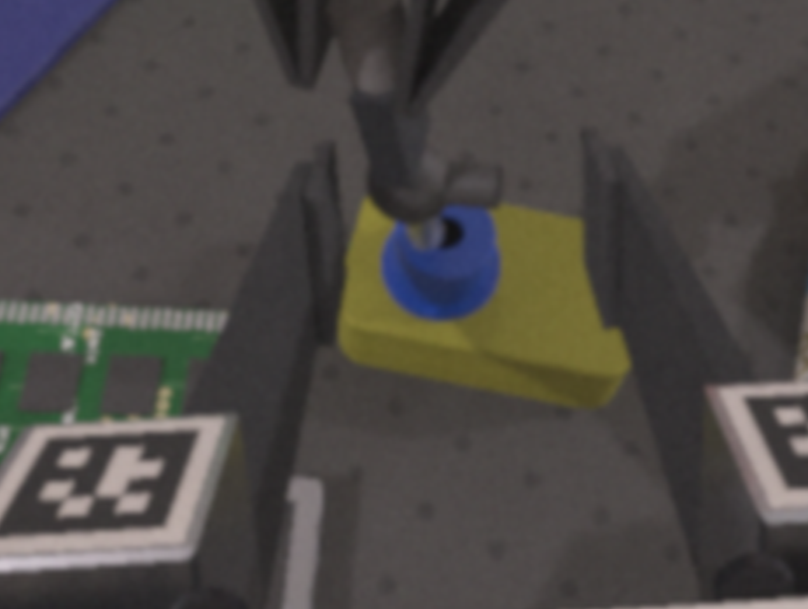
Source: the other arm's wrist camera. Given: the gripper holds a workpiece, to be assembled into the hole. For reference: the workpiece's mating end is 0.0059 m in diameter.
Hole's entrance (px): (445, 232)
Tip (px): (426, 236)
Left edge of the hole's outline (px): (426, 230)
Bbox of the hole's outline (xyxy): [426, 215, 464, 249]
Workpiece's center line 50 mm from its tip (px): (372, 33)
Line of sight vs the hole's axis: 29°
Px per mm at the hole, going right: 5.8
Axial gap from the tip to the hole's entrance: 4.1 mm
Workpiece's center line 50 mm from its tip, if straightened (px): (447, 46)
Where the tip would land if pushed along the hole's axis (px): (424, 247)
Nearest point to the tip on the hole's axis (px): (447, 220)
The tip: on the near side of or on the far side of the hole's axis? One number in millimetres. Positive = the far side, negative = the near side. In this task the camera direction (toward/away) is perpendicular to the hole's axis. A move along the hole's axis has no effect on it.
-3.4
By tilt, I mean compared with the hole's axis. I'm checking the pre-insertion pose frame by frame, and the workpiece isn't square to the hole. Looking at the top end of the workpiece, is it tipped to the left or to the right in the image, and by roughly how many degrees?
To the left, about 11°
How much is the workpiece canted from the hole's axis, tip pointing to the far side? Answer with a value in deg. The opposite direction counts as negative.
-1
